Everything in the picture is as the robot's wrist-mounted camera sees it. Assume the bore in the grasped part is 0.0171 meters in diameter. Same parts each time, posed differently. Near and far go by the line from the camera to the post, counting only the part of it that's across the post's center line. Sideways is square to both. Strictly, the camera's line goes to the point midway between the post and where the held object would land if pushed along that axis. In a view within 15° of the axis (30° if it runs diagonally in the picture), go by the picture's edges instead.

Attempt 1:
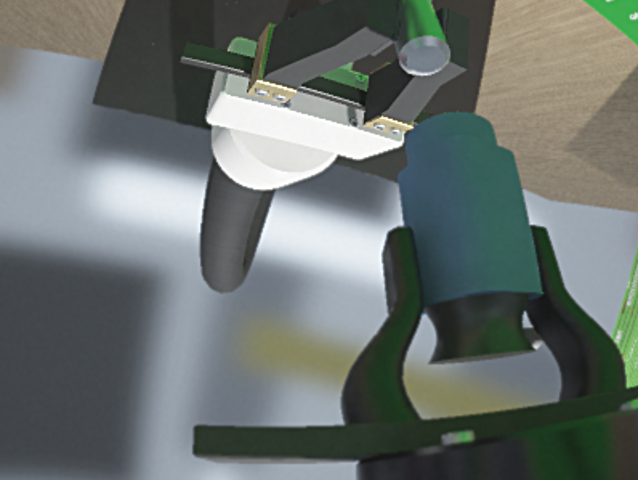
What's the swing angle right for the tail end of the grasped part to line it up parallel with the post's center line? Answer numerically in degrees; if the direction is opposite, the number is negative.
3
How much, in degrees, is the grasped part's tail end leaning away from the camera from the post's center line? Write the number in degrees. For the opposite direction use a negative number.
7
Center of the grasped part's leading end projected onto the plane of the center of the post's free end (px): (430, 70)
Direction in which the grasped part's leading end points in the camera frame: [-0.03, -0.95, 0.31]

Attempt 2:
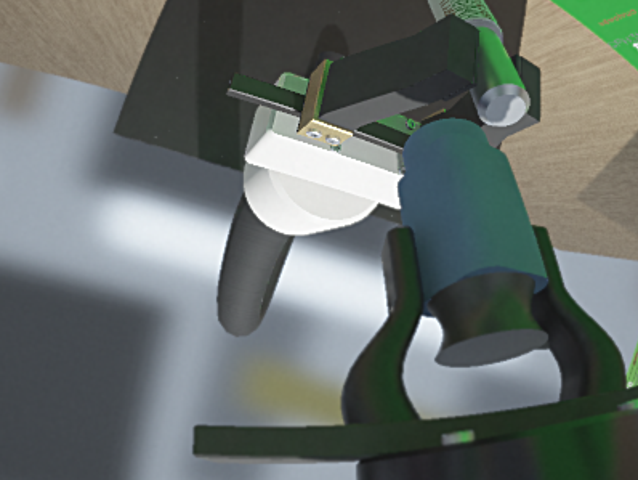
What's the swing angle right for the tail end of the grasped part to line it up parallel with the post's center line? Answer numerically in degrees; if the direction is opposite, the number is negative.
-2
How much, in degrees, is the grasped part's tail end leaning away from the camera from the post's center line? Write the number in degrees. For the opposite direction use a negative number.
2
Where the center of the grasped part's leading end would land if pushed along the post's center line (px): (441, 133)
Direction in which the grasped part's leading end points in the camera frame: [-0.02, -0.86, 0.50]

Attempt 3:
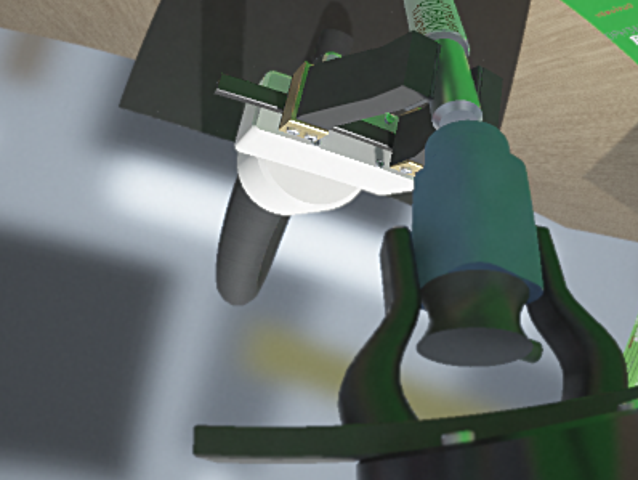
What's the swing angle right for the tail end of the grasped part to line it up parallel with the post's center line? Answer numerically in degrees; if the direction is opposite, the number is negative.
4
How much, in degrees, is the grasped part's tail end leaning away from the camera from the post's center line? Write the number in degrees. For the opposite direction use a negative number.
-6
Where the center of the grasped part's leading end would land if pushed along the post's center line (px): (460, 117)
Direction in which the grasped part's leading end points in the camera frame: [0.16, -0.85, 0.50]

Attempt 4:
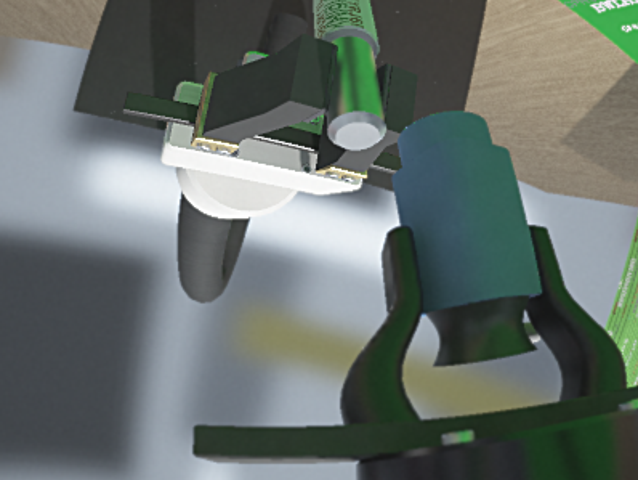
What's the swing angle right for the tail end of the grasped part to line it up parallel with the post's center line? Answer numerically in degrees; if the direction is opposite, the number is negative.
-2
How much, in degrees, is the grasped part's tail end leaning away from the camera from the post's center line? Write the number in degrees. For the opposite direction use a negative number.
11
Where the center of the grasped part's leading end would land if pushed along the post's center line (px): (440, 125)
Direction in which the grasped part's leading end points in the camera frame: [-0.11, -0.96, 0.24]

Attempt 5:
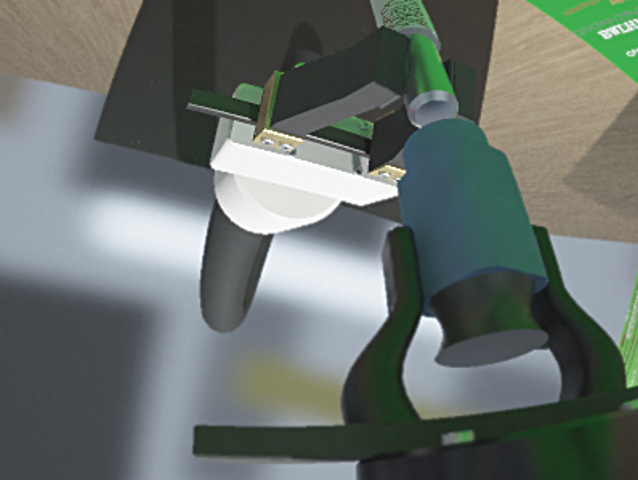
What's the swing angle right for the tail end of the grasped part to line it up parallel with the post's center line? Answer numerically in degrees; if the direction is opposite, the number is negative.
0
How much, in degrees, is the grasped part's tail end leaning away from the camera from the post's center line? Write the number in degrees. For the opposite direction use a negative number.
0
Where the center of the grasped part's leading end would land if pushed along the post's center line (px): (434, 114)
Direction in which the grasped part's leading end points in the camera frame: [-0.02, -0.86, 0.50]

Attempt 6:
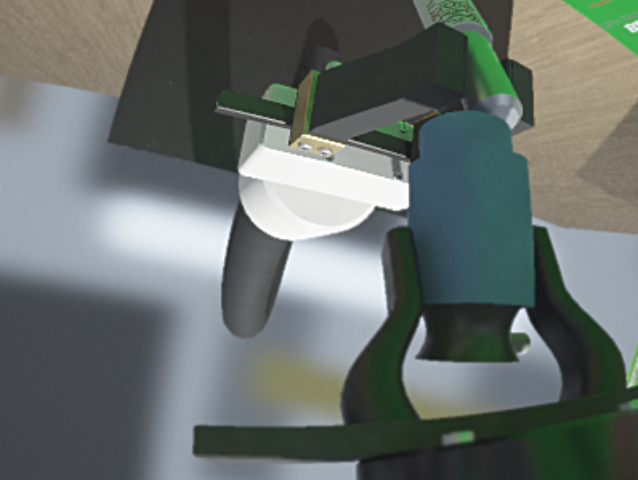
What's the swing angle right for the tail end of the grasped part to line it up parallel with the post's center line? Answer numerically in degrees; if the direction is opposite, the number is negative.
14
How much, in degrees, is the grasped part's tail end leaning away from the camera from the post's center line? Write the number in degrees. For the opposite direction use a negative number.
14
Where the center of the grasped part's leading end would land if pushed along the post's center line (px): (460, 120)
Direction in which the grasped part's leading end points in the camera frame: [0.06, -0.98, 0.18]
